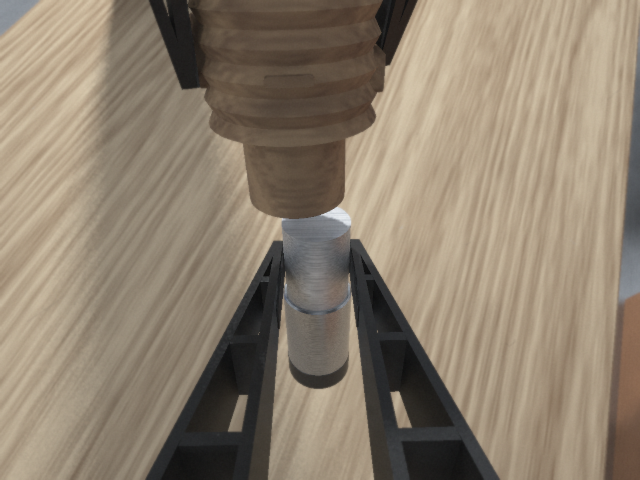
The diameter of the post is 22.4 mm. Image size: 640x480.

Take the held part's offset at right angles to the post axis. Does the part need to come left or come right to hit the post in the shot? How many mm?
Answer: Right, 5.5 mm

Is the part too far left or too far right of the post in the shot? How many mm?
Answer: Left, 5.5 mm

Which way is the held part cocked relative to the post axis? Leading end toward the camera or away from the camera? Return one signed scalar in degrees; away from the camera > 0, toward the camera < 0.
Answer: -1

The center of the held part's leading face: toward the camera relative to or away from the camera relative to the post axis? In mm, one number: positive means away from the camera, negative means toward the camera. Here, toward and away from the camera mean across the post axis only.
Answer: -2.8

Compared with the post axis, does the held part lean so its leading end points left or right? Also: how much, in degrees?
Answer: 0°

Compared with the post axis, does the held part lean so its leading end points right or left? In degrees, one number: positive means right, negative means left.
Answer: 0

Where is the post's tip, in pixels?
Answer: (316, 221)

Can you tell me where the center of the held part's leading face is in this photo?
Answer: (297, 194)

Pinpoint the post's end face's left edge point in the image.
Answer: (281, 222)

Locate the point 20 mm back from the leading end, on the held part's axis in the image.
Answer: (293, 129)

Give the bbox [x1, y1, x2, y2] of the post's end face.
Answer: [281, 203, 350, 241]

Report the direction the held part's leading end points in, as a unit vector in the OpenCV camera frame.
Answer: [0.02, 0.82, 0.57]

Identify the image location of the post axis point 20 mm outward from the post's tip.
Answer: (315, 164)

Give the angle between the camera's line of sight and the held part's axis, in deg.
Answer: 61°

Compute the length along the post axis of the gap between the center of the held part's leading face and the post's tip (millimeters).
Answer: 11.6 mm

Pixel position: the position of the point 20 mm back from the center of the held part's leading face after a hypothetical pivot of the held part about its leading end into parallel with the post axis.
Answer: (294, 129)

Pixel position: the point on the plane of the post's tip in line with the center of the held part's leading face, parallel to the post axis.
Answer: (299, 226)
